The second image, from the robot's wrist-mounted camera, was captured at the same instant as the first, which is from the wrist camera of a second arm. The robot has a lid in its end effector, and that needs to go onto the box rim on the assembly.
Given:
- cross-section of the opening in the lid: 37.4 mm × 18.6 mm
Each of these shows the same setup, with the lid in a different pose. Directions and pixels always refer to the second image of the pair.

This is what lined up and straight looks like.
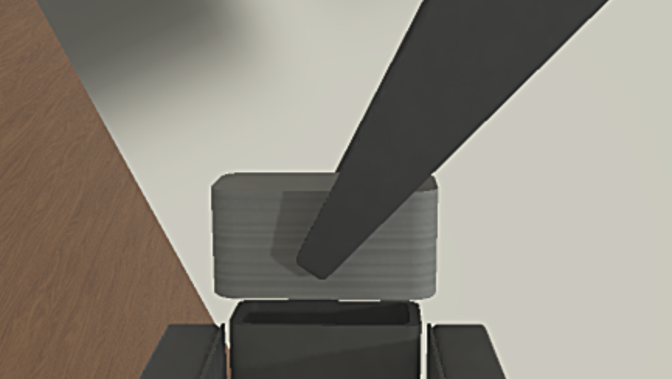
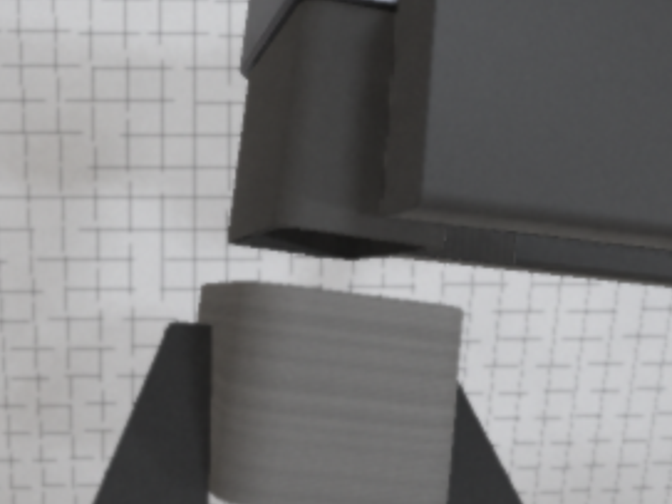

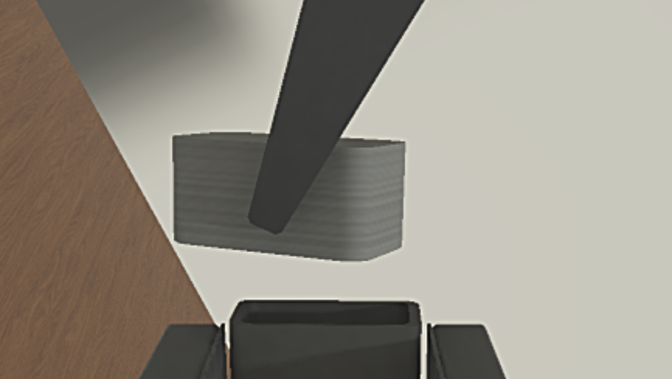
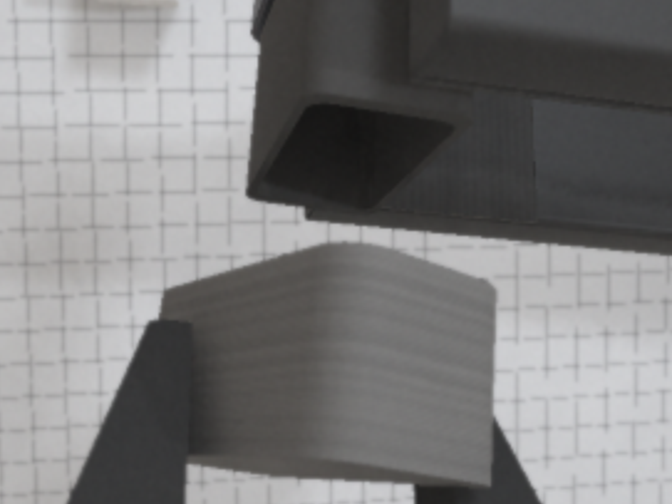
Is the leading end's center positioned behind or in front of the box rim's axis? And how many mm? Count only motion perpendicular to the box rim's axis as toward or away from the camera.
Behind, 7.2 mm

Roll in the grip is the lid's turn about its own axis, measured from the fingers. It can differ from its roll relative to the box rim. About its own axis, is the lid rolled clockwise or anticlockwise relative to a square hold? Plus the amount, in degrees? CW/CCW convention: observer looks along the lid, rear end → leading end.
Clockwise, 22°

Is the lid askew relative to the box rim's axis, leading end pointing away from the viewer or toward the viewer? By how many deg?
Away, 2°

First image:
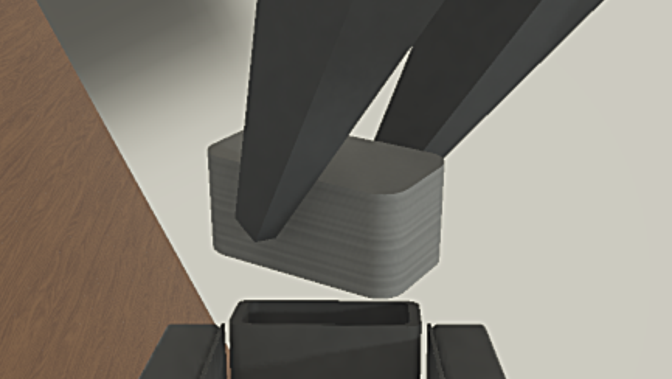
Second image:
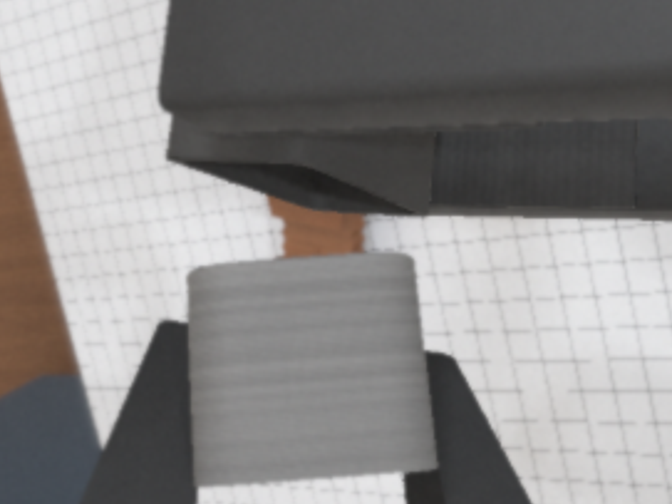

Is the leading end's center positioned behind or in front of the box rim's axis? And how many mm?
Behind, 0.3 mm

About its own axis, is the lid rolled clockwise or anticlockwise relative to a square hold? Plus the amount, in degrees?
Anticlockwise, 13°

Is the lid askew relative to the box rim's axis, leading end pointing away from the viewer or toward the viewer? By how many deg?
Away, 7°

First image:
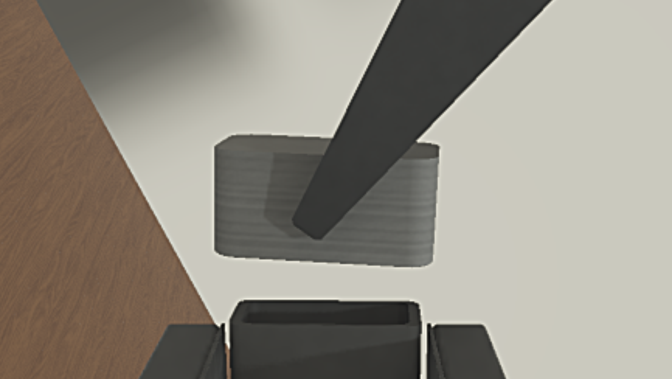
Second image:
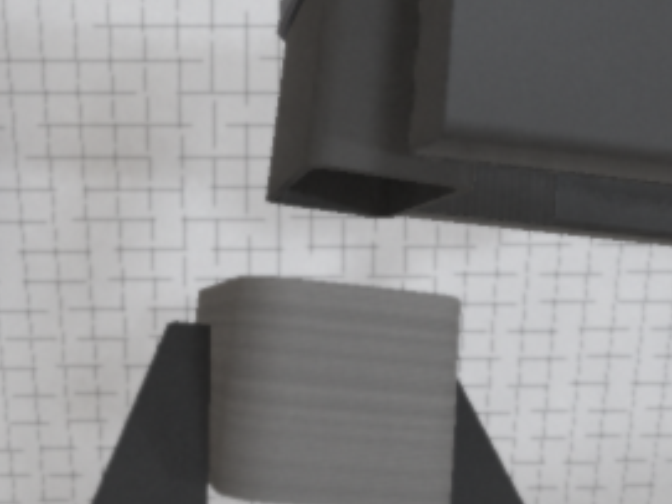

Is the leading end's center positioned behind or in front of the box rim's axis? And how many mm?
In front, 0.6 mm

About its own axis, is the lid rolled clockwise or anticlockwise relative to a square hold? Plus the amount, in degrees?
0°

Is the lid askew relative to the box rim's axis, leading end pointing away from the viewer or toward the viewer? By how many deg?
Away, 2°
